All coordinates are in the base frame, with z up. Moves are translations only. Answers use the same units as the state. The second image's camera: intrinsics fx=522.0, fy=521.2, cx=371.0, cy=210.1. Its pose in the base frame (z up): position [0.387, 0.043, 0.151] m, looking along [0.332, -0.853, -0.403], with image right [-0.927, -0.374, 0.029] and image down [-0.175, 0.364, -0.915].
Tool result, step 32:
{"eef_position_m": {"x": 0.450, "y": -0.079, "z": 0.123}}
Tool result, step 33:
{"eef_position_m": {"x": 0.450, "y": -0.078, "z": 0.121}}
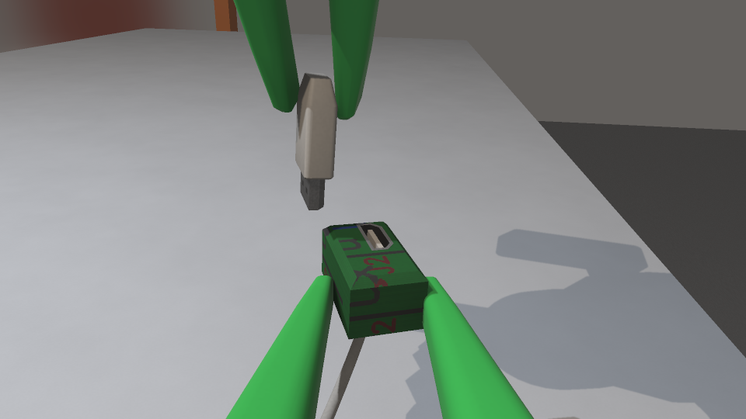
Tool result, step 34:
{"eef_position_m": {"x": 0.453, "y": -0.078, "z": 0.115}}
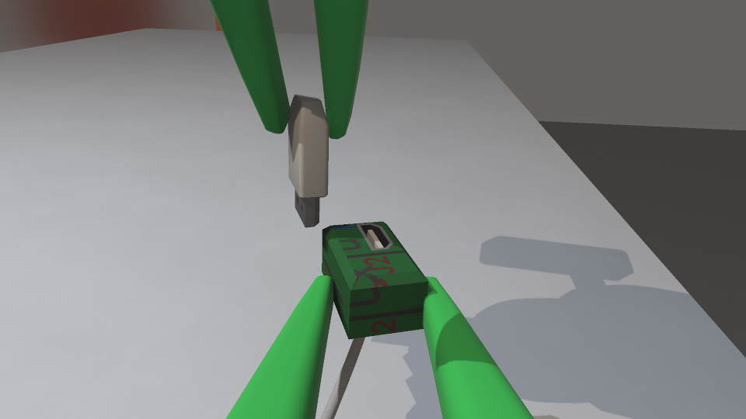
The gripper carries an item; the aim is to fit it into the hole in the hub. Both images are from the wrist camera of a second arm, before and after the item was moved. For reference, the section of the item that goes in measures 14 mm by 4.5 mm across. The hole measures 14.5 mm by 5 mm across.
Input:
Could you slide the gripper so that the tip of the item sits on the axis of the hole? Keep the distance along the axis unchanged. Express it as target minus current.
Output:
{"x": -0.020, "y": -0.001, "z": 0.000}
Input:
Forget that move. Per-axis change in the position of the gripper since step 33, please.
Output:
{"x": 0.003, "y": 0.000, "z": -0.006}
